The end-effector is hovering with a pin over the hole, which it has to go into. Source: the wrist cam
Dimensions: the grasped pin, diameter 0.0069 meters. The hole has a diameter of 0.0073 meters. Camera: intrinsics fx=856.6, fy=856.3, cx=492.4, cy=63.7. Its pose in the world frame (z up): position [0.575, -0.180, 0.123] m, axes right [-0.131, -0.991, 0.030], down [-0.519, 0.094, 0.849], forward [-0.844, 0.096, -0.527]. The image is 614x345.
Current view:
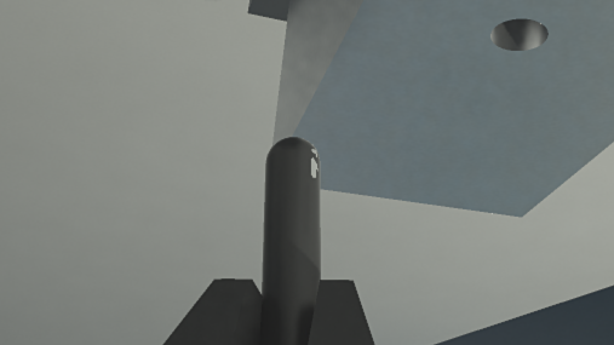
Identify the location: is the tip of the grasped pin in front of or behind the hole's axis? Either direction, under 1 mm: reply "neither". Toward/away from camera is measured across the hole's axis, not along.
behind

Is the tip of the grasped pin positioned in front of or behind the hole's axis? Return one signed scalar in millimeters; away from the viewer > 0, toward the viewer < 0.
15.3

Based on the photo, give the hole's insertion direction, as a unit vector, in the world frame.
[0.00, 0.00, -1.00]

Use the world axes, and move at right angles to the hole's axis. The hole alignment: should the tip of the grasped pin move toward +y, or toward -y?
-y

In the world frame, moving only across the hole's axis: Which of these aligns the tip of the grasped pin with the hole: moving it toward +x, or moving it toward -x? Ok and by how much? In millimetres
+x, 8.2 mm

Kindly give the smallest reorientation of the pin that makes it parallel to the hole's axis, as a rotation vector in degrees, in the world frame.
[-5, 1, 0]

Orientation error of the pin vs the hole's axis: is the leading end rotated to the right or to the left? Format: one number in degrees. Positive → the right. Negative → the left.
-5

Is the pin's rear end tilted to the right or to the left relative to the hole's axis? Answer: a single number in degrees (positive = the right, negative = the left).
5

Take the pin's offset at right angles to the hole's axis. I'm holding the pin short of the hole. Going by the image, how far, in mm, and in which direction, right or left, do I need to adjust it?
28.4 mm, right

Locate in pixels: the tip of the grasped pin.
x=293, y=140

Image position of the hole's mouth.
x=519, y=35

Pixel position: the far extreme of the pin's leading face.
x=294, y=145

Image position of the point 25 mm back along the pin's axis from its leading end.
x=291, y=331

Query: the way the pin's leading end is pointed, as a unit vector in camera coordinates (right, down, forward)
[-0.11, -0.84, 0.53]

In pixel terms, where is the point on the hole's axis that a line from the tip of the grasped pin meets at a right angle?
x=522, y=87

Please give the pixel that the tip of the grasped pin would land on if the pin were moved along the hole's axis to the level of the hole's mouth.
x=298, y=90

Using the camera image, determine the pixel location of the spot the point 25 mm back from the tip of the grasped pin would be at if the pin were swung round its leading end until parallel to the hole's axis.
x=273, y=332
